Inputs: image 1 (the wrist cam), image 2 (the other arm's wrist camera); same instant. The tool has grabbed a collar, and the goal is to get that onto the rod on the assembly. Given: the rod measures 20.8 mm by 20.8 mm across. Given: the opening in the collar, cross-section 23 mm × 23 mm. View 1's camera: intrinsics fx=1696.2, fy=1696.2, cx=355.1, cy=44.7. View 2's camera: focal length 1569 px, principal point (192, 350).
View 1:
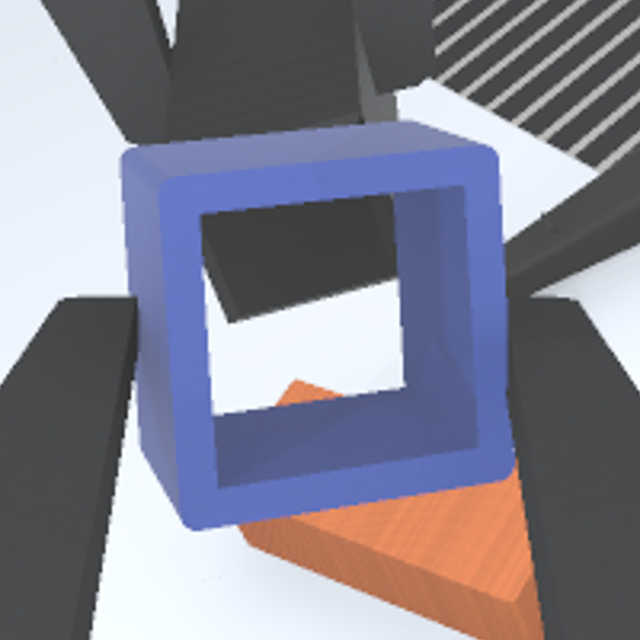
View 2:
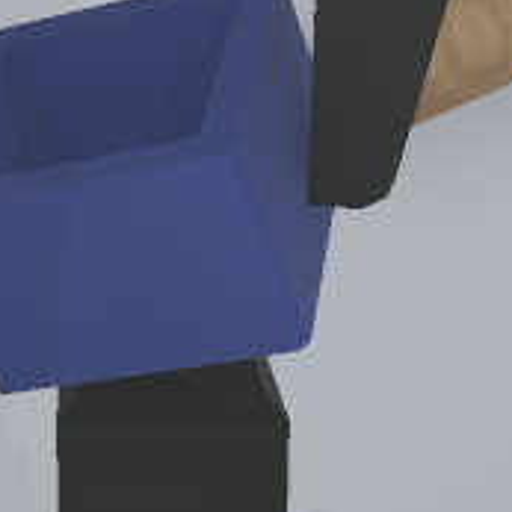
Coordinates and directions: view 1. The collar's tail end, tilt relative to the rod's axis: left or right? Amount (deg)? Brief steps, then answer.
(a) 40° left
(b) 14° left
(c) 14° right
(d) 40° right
Leading end at (283, 286)
20 mm back along its center line: (342, 333)
If it were straight, that would be at (284, 429)
The difference has a component of 58.5 px right
At about 11.84 px/mm, that's 58.5 / 11.84 = 4.9 mm
Its tail end leans asin(4.9 / 20) = 14° that way, so its leading end points left
So: c

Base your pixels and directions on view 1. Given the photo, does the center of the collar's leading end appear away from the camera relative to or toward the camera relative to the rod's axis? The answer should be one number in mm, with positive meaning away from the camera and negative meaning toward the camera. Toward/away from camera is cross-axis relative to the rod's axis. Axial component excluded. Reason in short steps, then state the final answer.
View 1: leading end at (283, 286), rod at (292, 233)
View 2: leading end at (176, 268), rod at (167, 365)
Let g be the gap along the axis, d the offset away from view 1's camera, and s the offset to the right in view 1
s ≈ -1.0 mm
In view 1 it looks 5.0 mm out along the axis: 0.58 g + 0.81 d = 5.0
In view 2 it looks 9.0 mm out along the axis: 0.95 g + 0.3 d + 0.08 s = 9.0
Solving: g = 9.8 mm, d = -0.9 mm
So: -0.9

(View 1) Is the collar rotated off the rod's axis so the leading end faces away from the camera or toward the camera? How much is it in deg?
25° away

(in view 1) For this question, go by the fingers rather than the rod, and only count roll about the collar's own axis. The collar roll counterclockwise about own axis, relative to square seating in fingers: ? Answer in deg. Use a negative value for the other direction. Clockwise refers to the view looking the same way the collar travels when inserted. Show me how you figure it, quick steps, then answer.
Across its leading end, its midline runs from (273, 132) to (292, 437)
Square in the fingers, that would run from (283, 131) to (282, 438)
So it's rolled about 4° counterclockwise
So: 4

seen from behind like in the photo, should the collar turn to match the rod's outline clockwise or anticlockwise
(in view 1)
anticlockwise

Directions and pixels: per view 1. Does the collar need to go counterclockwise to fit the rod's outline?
Yes
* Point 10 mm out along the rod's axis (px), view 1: (294, 294)
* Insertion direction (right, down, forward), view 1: [-0.04, -0.49, 0.87]
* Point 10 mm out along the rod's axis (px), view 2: (167, 263)
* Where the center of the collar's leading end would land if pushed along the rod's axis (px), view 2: (176, 369)
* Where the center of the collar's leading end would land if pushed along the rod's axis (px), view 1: (282, 225)

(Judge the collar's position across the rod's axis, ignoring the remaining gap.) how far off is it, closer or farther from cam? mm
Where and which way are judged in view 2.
closer, 1.2 mm
